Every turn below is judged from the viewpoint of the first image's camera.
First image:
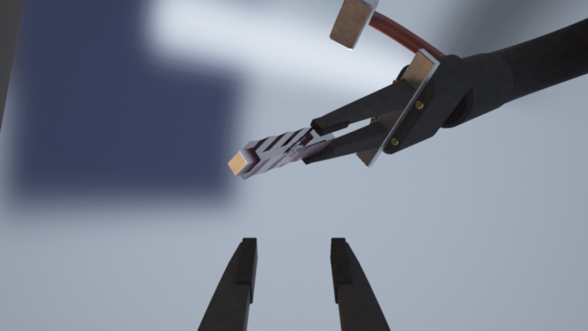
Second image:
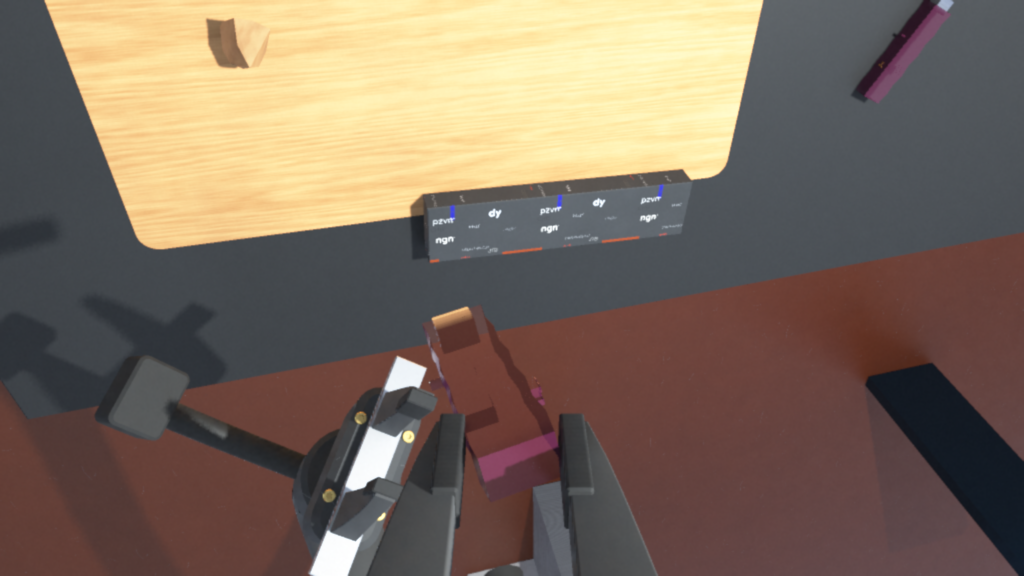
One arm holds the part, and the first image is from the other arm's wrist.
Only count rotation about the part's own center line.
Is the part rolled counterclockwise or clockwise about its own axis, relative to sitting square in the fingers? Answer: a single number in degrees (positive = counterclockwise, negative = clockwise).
-14

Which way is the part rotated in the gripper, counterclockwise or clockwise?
clockwise

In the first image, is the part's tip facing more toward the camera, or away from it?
toward
